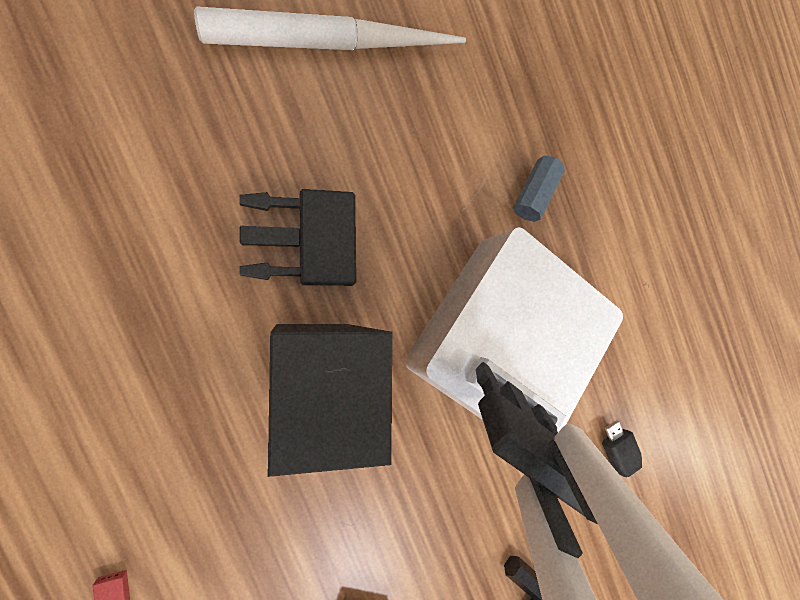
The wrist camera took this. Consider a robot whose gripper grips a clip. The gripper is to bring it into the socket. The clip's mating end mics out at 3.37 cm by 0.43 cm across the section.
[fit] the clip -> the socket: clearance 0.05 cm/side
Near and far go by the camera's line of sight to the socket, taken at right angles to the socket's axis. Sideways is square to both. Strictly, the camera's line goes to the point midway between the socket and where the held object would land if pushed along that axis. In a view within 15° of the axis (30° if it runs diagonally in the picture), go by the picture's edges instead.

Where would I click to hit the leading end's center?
[510, 389]
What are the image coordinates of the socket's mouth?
[521, 400]
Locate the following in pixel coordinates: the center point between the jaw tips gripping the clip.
[546, 458]
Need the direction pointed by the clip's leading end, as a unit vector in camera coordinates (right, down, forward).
[0.00, -0.33, 0.95]
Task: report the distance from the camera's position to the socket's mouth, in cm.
16.3 cm
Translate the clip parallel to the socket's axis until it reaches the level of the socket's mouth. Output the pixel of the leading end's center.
[503, 387]
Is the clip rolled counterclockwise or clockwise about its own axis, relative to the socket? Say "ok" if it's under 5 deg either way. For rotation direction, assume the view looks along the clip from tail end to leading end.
ok
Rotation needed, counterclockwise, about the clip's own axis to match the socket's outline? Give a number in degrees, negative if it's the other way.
+1
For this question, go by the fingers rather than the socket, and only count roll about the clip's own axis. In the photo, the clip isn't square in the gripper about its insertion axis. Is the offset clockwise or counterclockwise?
Clockwise
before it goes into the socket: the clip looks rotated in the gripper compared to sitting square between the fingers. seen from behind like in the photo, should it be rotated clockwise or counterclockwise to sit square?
counterclockwise
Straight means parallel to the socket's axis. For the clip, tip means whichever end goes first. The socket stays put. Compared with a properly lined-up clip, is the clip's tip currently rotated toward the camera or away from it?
The tip is rotated 7° away from the camera.
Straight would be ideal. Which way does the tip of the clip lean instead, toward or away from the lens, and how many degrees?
Away from the lens, 7°
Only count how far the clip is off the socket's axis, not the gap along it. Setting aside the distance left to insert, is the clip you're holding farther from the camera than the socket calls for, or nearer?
Nearer
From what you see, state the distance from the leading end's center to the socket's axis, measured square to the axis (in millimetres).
9.1 mm
